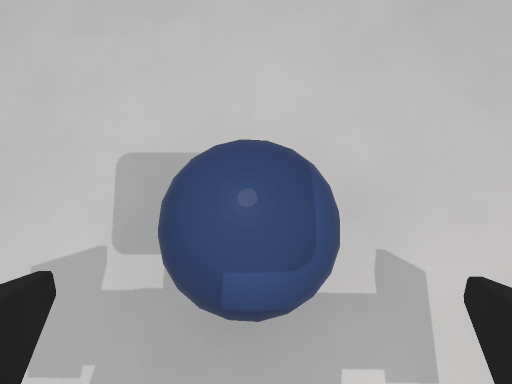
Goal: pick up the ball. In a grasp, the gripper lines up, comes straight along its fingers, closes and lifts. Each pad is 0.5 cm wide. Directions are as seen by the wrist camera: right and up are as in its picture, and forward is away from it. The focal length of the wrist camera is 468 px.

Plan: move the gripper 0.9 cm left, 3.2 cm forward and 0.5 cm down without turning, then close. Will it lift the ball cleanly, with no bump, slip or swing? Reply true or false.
false

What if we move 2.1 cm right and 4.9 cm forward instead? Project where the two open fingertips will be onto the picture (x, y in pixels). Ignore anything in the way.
(186, 252) and (462, 255)

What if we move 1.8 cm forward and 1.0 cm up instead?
(84, 230) and (434, 235)

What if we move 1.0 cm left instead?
(8, 282) and (418, 287)
